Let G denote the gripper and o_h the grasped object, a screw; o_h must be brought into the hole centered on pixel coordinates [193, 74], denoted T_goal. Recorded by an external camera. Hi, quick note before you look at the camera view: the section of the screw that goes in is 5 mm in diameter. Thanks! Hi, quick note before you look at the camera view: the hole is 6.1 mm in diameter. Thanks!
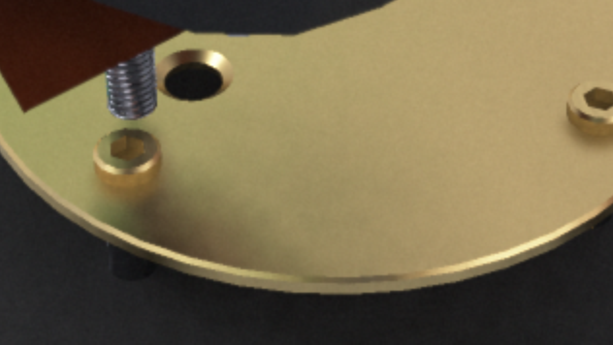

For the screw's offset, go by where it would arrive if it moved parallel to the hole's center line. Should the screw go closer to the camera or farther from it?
Farther
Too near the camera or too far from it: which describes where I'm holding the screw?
Too near the camera.
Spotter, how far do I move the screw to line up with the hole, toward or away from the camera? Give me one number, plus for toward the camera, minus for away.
-6.9 mm
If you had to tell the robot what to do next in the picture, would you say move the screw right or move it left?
I'd say move it right.
